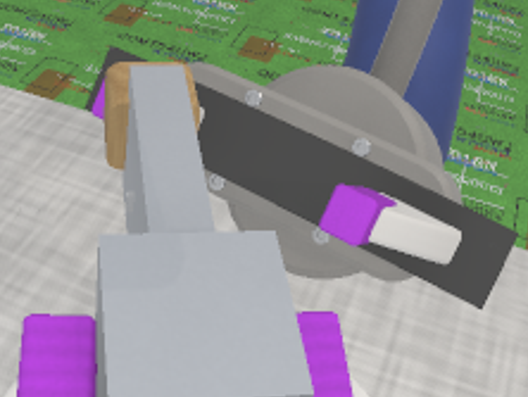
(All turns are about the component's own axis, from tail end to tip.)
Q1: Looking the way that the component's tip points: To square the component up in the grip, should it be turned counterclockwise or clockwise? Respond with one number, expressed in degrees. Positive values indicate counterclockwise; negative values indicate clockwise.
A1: 3
